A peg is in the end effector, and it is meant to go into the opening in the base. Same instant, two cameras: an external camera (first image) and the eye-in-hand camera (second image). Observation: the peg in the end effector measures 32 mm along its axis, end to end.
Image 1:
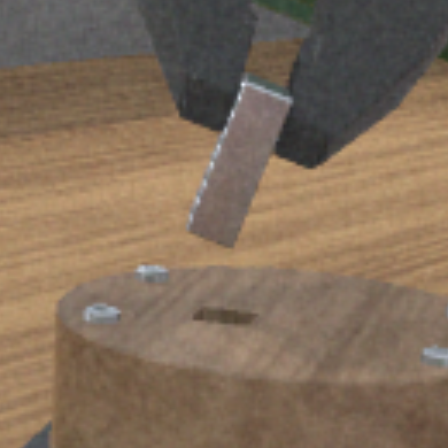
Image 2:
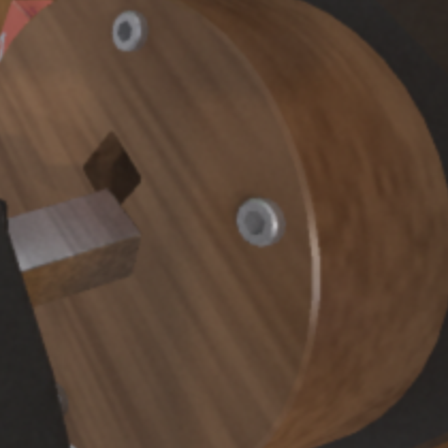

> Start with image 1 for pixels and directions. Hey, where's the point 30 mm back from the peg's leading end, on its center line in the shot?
(265, 95)

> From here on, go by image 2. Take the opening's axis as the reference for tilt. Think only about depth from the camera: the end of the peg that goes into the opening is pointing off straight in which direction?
Toward the camera

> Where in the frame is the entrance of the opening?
(110, 173)

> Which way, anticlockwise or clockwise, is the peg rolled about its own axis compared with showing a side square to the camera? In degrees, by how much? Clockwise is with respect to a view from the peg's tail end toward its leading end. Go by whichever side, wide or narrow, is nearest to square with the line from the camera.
Anticlockwise, 35°

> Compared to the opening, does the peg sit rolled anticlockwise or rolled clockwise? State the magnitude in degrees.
Anticlockwise, 12°

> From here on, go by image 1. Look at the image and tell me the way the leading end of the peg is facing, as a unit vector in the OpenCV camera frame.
[-0.37, 0.83, 0.42]

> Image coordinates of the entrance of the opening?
(225, 316)

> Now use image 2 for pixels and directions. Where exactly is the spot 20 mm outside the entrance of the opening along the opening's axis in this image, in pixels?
(18, 182)

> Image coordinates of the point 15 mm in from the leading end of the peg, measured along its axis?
(33, 258)

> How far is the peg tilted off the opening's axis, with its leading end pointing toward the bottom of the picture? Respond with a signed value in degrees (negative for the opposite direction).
-9

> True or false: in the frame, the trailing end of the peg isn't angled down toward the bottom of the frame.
False

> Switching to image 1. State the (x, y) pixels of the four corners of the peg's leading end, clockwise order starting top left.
(188, 220), (230, 237), (229, 249), (187, 232)

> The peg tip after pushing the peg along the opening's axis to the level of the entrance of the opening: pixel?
(204, 294)

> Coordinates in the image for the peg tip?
(209, 234)

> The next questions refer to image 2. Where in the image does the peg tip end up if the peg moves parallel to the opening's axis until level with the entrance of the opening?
(180, 223)

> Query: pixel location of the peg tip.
(121, 231)

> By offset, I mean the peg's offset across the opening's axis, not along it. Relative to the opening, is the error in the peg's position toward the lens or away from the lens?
Toward the lens

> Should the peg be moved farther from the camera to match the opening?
Yes

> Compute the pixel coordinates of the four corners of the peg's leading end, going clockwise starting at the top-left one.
(110, 191), (142, 233), (132, 271), (103, 229)

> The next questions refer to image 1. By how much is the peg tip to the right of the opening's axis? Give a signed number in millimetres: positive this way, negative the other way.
-4.4

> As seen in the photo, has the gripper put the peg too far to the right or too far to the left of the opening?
It has put it too far to the left.
